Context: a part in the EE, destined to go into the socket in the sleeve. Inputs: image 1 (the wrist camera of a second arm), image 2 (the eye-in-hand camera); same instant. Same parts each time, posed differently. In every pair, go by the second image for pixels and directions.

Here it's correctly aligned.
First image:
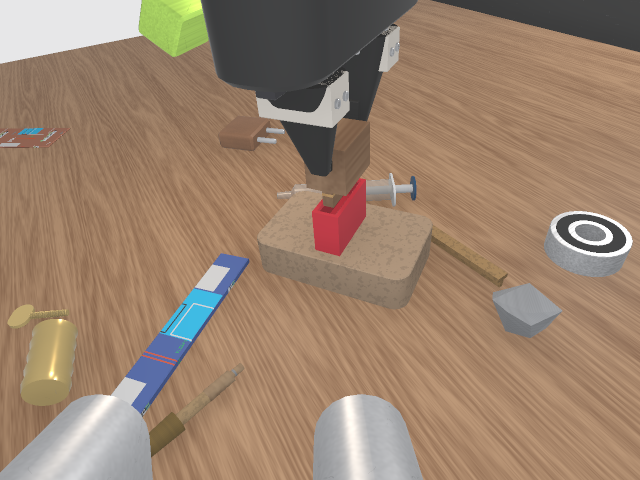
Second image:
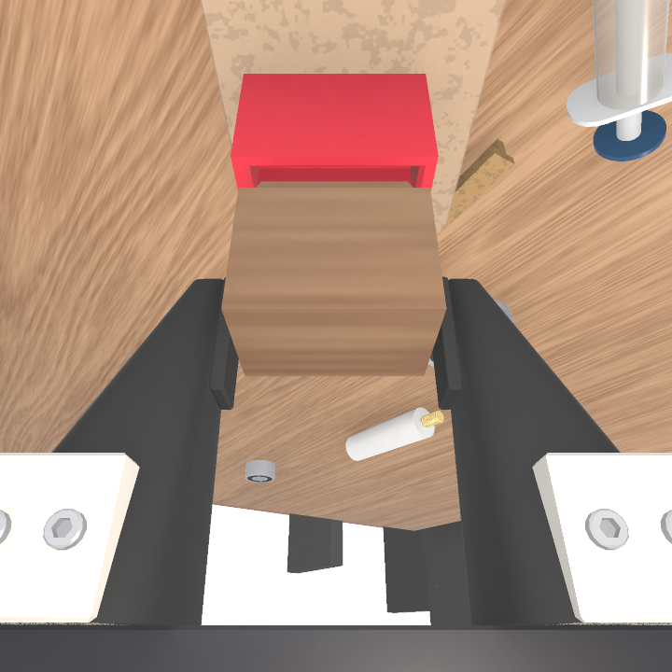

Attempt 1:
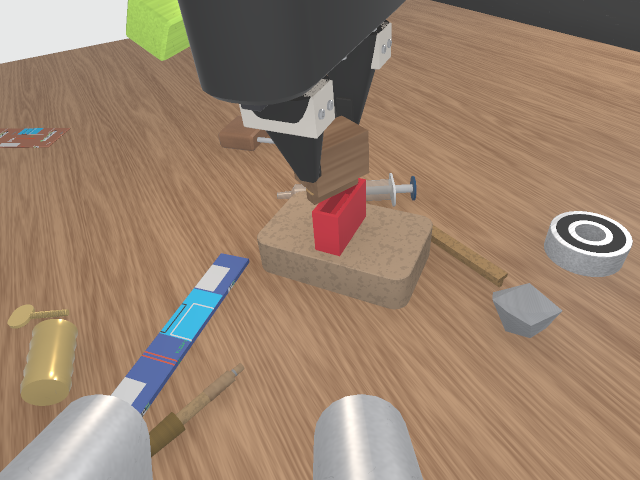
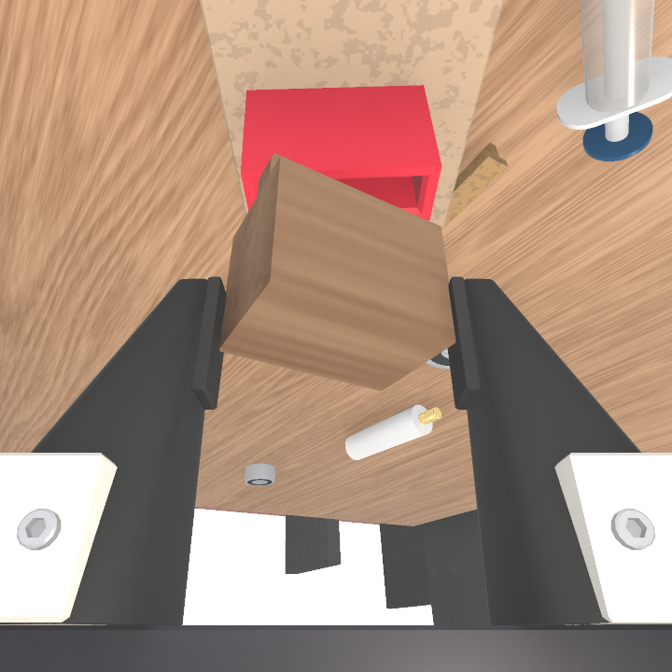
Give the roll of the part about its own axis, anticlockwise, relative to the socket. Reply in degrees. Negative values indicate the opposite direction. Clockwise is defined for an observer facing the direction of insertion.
-30

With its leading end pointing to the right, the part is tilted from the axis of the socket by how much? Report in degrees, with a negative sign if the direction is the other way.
3

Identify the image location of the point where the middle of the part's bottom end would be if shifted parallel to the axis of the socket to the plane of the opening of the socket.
x=335, y=186

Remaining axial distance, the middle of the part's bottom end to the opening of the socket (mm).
1.8 mm

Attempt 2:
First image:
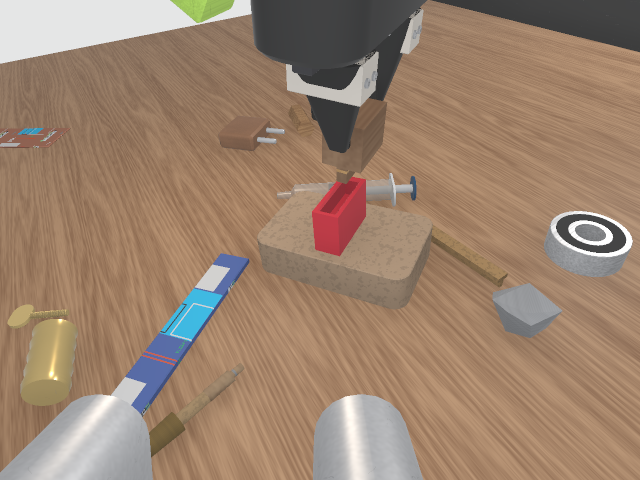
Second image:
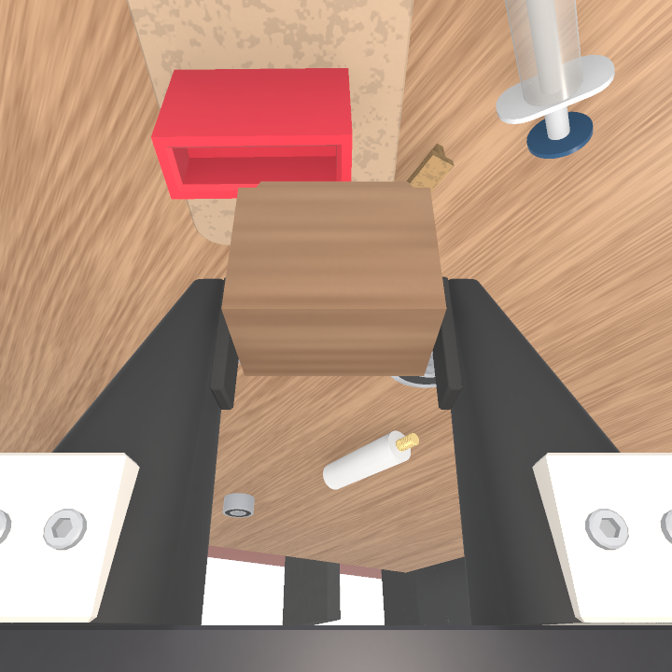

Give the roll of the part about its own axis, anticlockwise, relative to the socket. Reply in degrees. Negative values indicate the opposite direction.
0

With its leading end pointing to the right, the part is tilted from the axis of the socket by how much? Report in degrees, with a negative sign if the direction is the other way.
0

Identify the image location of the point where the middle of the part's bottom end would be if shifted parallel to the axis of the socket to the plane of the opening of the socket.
x=334, y=170

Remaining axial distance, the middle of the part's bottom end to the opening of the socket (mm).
7.3 mm

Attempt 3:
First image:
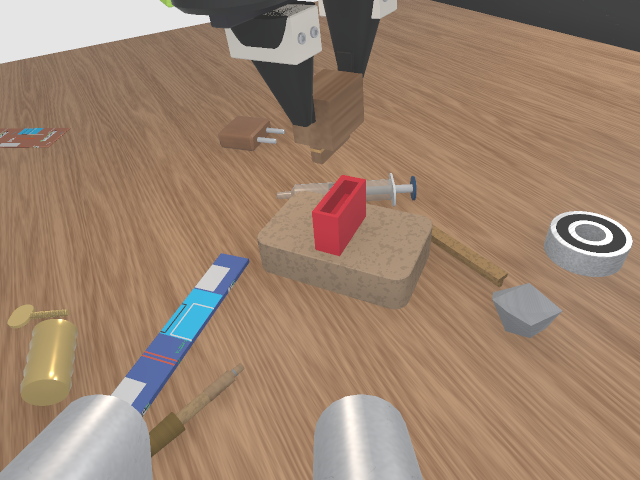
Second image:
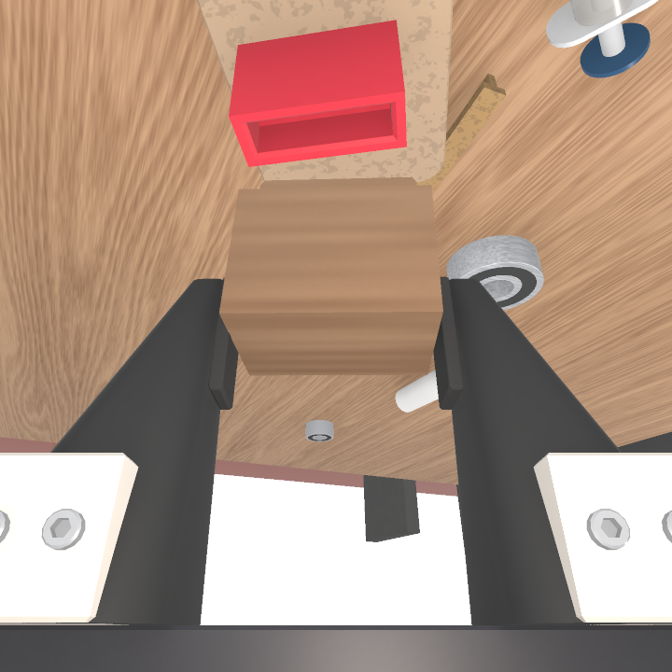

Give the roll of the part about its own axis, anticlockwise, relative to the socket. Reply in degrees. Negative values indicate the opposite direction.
-5

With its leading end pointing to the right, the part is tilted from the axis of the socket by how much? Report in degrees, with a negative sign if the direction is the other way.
2

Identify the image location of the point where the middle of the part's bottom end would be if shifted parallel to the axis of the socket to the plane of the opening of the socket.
x=336, y=108

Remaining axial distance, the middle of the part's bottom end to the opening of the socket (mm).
24.4 mm
